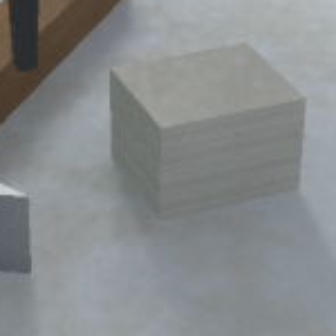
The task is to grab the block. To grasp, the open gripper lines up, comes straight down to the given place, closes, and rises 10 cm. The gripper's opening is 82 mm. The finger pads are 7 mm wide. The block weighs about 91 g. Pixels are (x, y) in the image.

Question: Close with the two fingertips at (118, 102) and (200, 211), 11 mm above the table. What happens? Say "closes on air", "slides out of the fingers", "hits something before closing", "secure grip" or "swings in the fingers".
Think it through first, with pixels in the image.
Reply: Way in: clear.
The fingers overlap it by 26 mm from their tips.
Width at the pads: 46 mm
Once gripped, the pads press on it head-on.
Weight: about 91 g
Center of mass: (204, 128), 19 mm horizontally from the middle of where it's gripped
The pads can hold that.
Answer: secure grip
